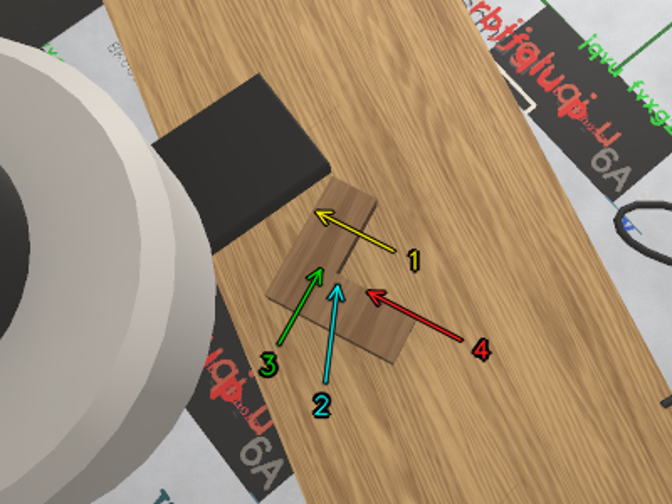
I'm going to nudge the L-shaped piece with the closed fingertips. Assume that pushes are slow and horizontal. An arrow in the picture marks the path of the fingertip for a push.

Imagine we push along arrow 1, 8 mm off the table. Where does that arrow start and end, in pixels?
From (393, 251) to (317, 212)

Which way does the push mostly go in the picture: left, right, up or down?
left

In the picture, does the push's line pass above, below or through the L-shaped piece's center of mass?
Above it

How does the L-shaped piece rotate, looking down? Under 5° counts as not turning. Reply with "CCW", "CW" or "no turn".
CCW
